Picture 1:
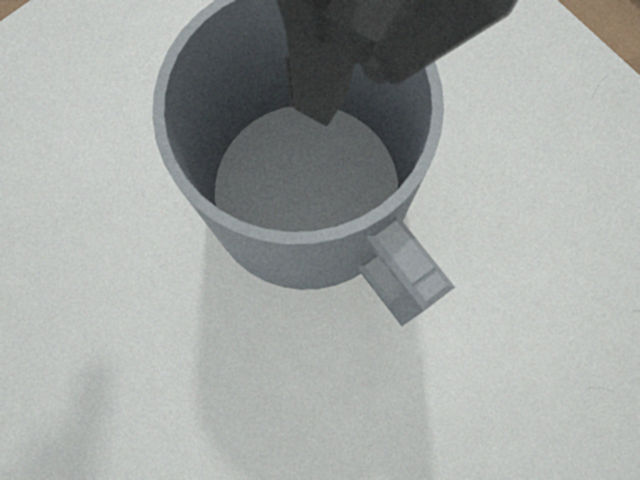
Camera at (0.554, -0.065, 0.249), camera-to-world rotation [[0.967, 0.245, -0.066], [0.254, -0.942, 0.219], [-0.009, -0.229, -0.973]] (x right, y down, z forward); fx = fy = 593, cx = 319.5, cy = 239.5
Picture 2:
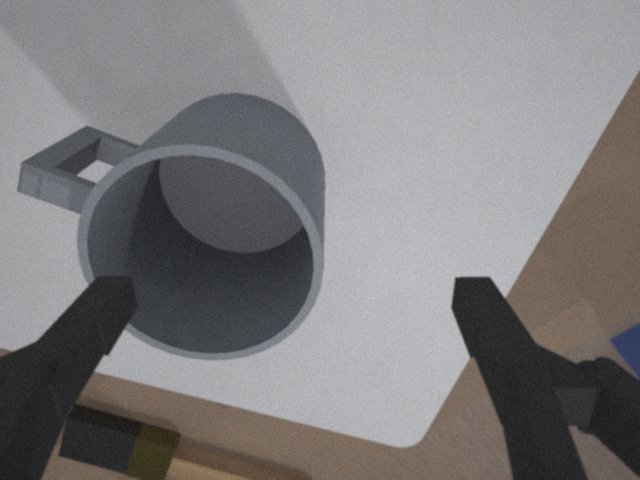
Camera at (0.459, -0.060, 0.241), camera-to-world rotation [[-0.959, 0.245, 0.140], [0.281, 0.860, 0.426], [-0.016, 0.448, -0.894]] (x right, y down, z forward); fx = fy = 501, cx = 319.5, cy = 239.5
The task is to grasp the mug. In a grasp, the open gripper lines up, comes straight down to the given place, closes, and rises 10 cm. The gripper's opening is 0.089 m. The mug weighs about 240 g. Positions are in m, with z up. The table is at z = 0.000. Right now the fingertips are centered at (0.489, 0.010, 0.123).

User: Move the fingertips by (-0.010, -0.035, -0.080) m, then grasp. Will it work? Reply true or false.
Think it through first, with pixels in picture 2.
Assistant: Open fingertips: (190, 101) and (418, 100)
Their height above the table: 0.043 m
Way in: a finger hits the mug at (149, 151).
Answer: false

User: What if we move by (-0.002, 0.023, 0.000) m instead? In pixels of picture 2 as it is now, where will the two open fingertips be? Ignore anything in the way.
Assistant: (174, 351) and (472, 352)

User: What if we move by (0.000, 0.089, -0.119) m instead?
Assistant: (276, 306) and (432, 307)

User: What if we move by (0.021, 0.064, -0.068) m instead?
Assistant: (205, 335) and (398, 336)

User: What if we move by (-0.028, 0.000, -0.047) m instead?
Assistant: (251, 202) and (502, 202)

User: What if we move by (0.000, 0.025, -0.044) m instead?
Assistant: (203, 282) and (438, 283)

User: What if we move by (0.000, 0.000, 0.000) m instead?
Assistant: (135, 291) and (452, 292)

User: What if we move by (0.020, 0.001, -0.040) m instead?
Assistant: (123, 246) and (371, 247)
